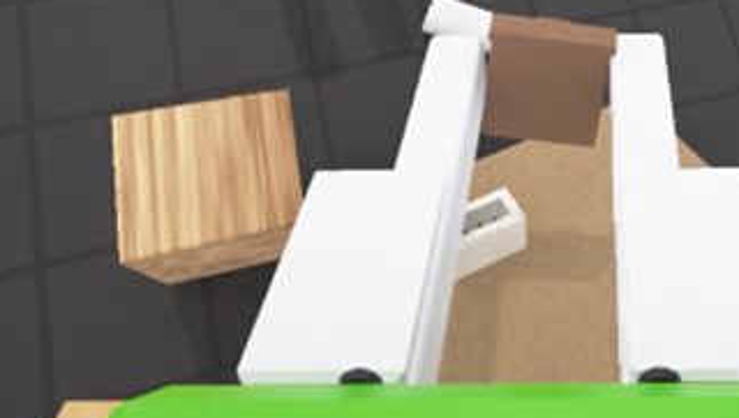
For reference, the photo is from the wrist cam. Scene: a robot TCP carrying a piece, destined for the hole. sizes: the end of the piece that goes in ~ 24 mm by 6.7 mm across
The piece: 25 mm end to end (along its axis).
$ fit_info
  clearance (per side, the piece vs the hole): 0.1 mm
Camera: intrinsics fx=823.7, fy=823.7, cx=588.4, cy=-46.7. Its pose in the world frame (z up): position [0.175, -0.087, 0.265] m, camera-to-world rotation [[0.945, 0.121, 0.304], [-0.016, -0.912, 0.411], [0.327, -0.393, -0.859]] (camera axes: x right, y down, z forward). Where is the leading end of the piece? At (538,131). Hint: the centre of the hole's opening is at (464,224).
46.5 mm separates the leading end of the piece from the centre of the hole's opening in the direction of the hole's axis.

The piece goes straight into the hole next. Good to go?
No. Tilt the piece's back end 10° left and 3° closer to the camera, pivoting on its leading end. Turn it 32° counterclockwise, as seen from its back end. Move the piece 19 mm left and 20 mm farther from the camera. Then push it straight in.
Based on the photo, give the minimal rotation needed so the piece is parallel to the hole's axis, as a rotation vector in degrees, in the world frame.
[3, -8, 7]
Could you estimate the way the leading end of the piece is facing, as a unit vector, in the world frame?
[0.09, -0.64, -0.76]
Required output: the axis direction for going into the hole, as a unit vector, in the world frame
[0.27, -0.59, -0.77]
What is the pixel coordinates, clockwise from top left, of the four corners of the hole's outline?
(414,234), (500,196), (512,213), (424,253)
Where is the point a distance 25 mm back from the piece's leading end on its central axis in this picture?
(554,30)
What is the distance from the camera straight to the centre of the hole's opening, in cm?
22.6 cm
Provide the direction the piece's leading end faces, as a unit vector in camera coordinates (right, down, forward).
[-0.15, 0.90, 0.42]
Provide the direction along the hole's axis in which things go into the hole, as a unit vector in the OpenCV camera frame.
[0.01, 0.87, 0.50]
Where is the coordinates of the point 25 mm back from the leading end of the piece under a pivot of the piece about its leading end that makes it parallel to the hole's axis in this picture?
(533,35)
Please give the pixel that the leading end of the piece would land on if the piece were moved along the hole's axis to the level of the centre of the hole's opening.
(546,279)
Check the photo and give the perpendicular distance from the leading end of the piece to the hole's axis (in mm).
28 mm
